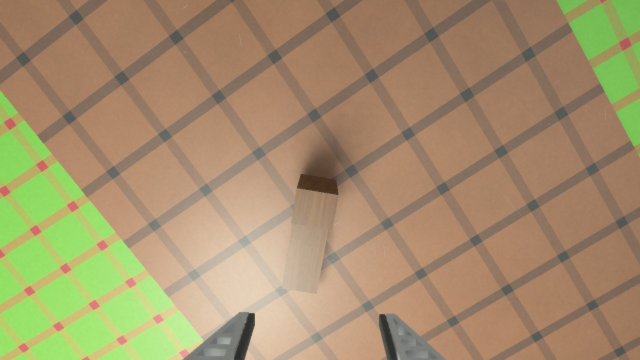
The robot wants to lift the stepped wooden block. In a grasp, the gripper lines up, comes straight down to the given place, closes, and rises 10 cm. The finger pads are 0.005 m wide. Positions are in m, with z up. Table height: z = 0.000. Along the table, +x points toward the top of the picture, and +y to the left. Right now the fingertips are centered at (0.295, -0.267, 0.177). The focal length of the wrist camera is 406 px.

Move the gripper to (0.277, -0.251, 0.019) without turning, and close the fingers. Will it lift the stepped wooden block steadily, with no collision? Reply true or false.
false
